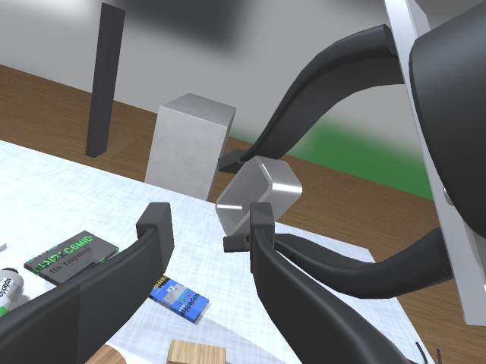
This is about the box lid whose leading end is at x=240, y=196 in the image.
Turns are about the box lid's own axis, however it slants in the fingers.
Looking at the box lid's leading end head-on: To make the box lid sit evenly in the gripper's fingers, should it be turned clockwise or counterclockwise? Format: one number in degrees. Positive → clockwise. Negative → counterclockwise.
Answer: 27.8
